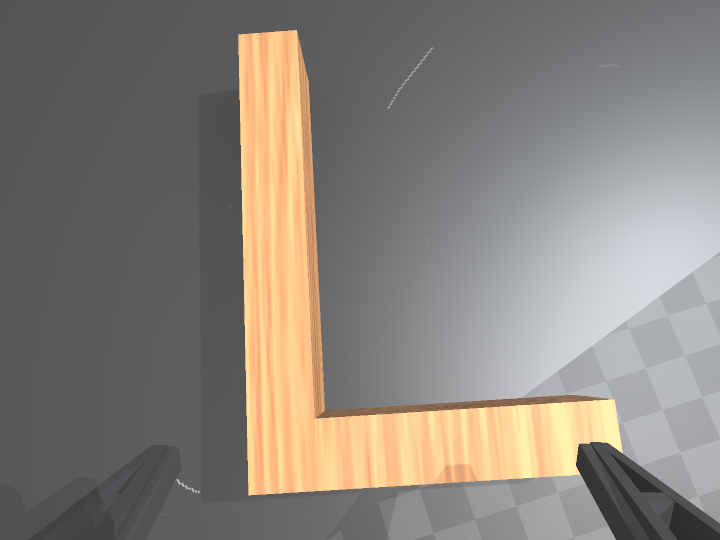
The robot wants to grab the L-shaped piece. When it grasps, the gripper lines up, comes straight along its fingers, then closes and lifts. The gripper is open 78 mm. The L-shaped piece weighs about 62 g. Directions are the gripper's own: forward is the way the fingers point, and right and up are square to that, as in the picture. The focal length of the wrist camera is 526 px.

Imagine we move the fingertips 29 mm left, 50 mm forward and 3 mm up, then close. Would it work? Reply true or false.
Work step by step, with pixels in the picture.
Open fingertips: (140, 334) and (411, 331)
Their height above the table: 18 mm
Way in: clear.
The fingers overlap it by 14 mm from their tips.
Width at the pads: 17 mm
Once gripped, the pads press on it head-on.
Weight: about 62 g
Center of mass: (345, 319)
The pads can hold that.
Answer: true
